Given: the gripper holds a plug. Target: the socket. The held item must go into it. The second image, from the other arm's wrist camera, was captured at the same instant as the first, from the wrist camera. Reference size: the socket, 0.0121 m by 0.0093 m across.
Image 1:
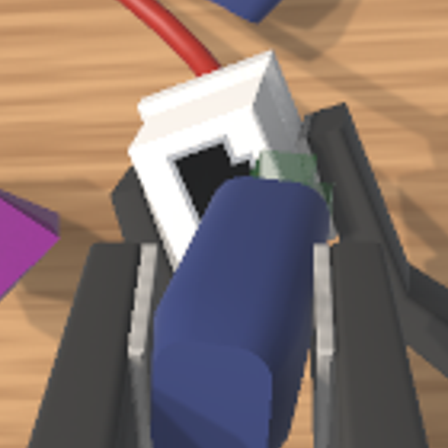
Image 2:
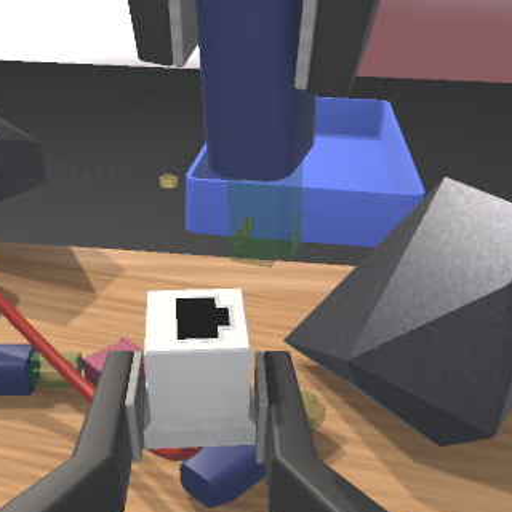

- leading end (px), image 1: [286, 197]
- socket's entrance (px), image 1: [215, 192]
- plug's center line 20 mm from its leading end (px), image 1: [261, 268]
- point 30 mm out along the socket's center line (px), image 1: [181, 287]
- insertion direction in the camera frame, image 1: [0.10, -0.42, 0.90]
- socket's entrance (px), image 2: [196, 317]
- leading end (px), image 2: [263, 247]
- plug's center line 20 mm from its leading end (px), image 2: [261, 122]
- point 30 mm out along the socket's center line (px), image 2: [191, 149]
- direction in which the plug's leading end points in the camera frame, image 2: [0.06, 0.75, 0.66]
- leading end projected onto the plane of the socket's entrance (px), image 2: [259, 313]
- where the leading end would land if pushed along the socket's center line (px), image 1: [293, 161]

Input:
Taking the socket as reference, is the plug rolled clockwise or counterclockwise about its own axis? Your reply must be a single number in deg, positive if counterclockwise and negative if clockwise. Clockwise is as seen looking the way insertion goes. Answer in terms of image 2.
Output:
-26

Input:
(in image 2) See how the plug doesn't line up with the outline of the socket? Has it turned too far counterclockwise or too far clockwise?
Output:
clockwise

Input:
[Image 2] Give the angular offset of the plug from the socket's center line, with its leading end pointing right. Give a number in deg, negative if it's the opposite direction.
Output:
4

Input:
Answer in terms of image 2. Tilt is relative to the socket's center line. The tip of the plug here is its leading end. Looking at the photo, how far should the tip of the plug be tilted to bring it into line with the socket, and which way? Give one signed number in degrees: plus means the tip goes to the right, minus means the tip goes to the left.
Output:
-4°

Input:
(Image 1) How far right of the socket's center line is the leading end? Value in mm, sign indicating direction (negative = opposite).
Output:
8.6

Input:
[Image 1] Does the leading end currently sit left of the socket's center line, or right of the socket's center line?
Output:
right
